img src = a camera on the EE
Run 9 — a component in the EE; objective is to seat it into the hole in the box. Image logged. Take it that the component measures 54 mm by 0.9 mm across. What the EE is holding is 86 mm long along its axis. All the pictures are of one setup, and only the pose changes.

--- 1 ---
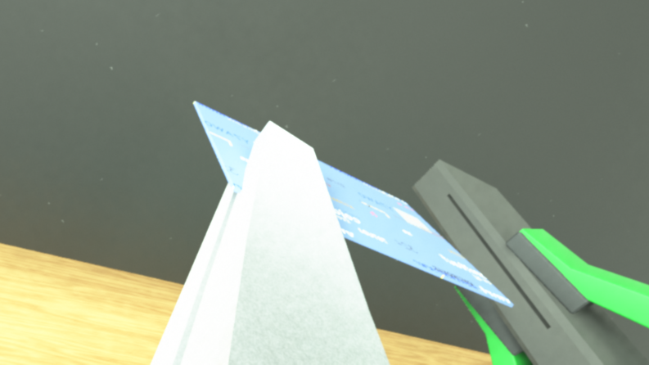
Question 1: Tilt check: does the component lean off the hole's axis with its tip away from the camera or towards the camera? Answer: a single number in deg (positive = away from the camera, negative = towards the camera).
-6
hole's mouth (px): (491, 252)
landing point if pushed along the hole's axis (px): (483, 259)
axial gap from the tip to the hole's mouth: 17.4 mm

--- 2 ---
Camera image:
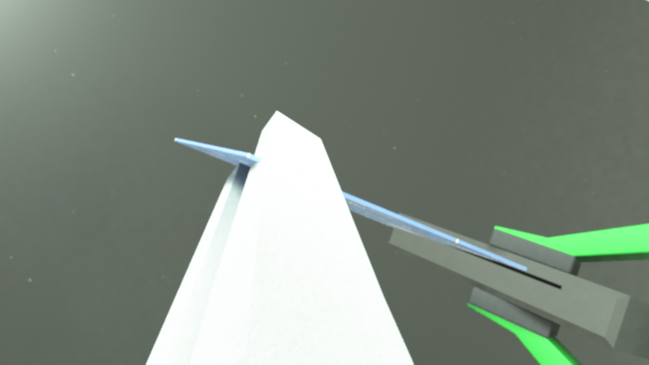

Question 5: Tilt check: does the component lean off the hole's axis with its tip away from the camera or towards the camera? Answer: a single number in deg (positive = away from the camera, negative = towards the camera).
-8
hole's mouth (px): (482, 257)
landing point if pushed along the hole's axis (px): (502, 265)
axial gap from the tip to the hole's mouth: 32.5 mm

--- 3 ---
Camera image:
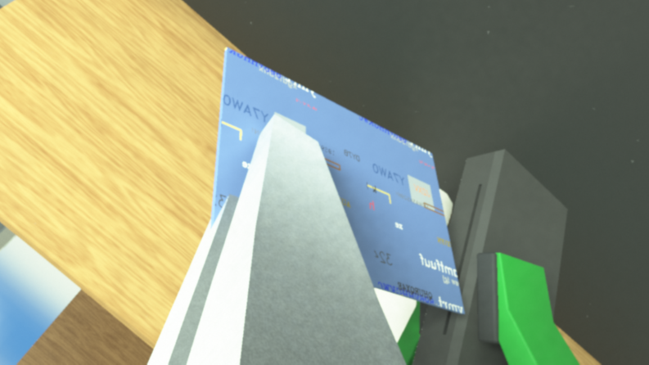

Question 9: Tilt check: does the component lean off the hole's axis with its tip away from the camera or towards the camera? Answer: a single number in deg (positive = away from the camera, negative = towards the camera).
+14
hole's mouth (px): (463, 253)
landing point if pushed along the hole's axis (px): (466, 244)
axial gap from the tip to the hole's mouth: 10.3 mm

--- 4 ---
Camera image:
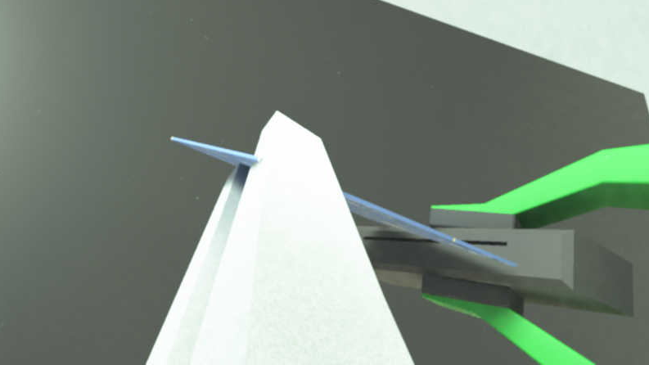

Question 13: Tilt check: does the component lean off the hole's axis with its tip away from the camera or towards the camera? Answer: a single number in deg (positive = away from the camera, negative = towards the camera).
-4
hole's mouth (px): (425, 240)
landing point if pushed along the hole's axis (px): (443, 242)
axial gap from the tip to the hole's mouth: 2.8 mm

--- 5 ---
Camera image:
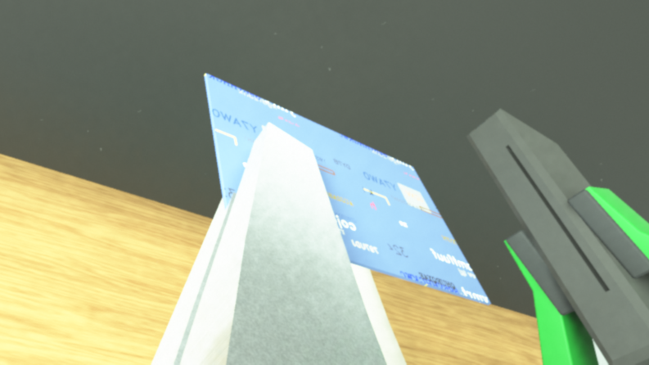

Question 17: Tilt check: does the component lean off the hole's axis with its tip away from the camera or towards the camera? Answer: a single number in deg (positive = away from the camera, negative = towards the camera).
0
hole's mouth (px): (550, 209)
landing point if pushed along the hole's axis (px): (480, 241)
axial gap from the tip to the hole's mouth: 17.7 mm

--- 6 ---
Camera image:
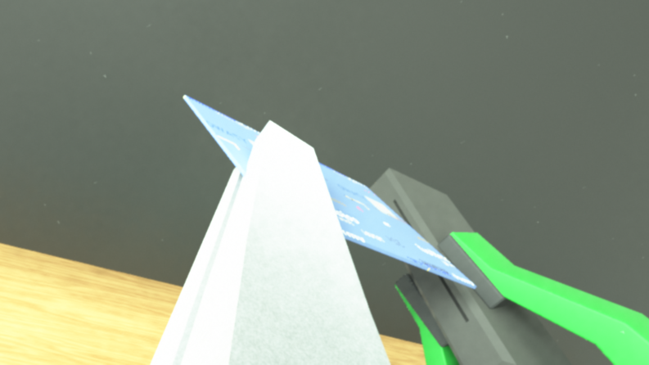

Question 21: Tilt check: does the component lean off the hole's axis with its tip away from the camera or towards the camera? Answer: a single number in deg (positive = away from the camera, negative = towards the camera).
+8
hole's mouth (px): (426, 253)
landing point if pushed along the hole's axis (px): (439, 241)
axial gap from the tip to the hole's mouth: 13.4 mm

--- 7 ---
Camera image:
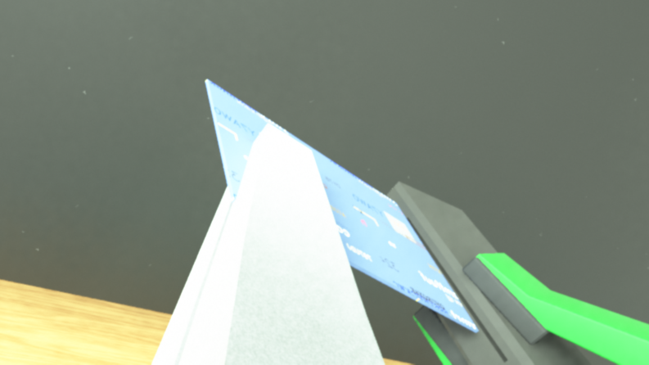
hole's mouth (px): (449, 279)
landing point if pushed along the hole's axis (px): (435, 260)
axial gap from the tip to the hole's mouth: 2.2 mm

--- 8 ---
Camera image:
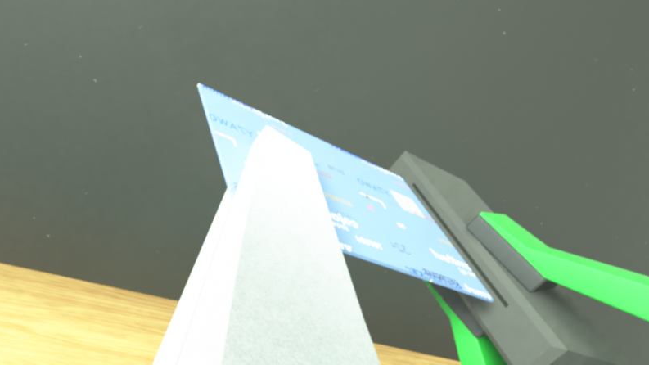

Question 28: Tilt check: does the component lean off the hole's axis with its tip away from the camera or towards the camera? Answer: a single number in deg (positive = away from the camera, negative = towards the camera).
0
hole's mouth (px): (453, 237)
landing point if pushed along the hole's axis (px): (453, 237)
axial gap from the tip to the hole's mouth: 6.6 mm
